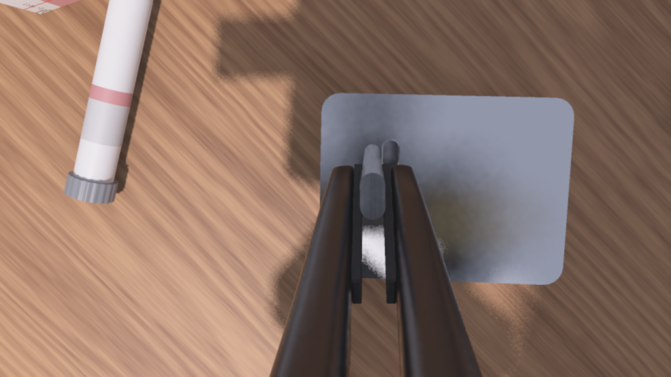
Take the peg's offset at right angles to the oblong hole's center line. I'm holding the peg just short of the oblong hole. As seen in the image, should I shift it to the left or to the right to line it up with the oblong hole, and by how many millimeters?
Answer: To the right, 5 mm
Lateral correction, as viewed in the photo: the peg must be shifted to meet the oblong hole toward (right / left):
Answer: Right
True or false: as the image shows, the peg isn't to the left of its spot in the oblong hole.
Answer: False
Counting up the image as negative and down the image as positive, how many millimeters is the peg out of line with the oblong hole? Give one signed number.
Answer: +1 mm
